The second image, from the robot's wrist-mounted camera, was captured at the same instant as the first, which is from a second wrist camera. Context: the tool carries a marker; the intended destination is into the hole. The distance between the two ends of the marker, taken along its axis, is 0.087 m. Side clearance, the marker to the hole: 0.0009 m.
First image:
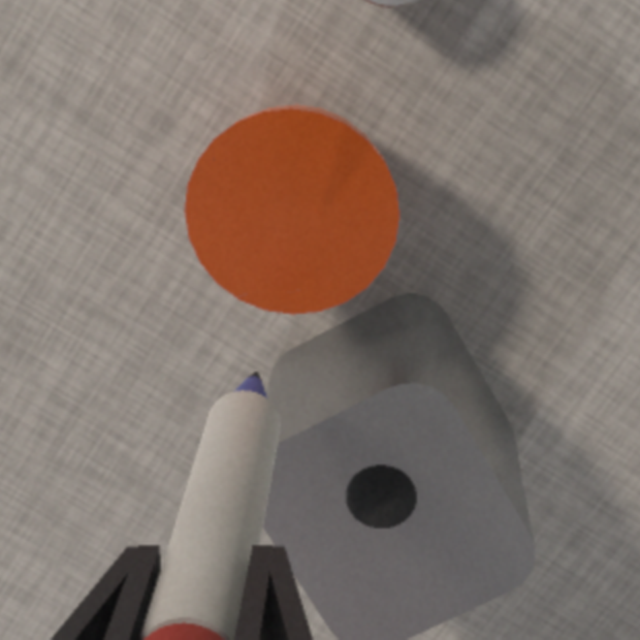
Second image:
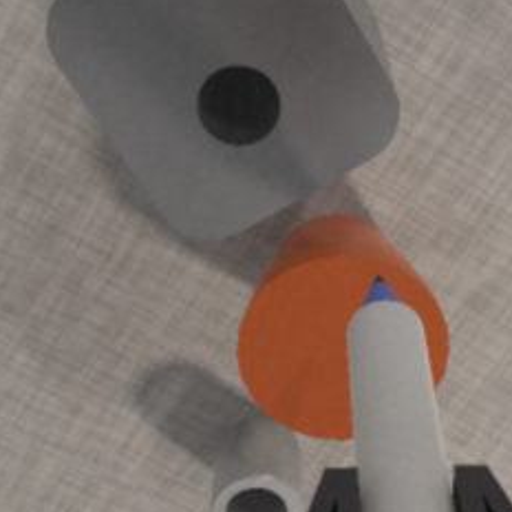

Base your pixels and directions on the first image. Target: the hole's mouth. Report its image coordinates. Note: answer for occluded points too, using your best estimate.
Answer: (381, 497)

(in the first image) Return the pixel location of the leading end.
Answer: (255, 374)

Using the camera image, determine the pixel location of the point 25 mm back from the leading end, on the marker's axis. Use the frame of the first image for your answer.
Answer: (239, 441)

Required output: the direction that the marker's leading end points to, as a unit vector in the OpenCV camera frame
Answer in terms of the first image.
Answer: [0.00, -0.26, 0.97]

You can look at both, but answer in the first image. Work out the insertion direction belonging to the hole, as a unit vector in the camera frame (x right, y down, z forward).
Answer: [0.02, -0.26, 0.97]

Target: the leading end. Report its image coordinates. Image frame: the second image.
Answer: (378, 278)

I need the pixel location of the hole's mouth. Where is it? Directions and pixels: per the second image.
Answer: (238, 106)

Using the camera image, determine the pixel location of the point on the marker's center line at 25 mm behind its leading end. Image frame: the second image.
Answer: (387, 353)

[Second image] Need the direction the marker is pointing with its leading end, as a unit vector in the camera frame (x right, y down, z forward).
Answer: [-0.01, -0.47, 0.88]

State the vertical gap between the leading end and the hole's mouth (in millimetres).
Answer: 7.0

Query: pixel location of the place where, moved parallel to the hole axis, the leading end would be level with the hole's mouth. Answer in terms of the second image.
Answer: (375, 259)

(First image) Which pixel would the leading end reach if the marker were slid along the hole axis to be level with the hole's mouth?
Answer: (260, 358)

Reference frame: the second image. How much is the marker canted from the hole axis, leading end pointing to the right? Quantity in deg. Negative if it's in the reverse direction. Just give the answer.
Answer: 1

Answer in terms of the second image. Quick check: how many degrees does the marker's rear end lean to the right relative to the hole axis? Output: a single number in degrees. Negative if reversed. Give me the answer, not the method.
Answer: -1

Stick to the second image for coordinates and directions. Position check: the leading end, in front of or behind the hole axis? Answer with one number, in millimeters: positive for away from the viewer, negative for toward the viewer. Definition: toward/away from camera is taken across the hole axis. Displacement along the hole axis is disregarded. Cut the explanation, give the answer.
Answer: 29.6

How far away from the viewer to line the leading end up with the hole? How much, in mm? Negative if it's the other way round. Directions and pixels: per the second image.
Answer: -29.6

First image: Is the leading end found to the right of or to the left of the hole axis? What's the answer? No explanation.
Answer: Left

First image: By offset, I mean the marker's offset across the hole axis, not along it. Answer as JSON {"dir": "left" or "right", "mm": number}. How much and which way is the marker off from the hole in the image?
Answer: {"dir": "left", "mm": 26.4}

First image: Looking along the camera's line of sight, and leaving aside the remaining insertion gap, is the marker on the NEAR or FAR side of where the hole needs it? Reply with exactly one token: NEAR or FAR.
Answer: NEAR

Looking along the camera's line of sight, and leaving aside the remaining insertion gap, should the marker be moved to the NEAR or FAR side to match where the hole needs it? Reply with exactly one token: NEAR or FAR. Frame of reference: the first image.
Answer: FAR

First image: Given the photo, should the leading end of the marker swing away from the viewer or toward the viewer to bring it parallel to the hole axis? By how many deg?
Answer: 0°
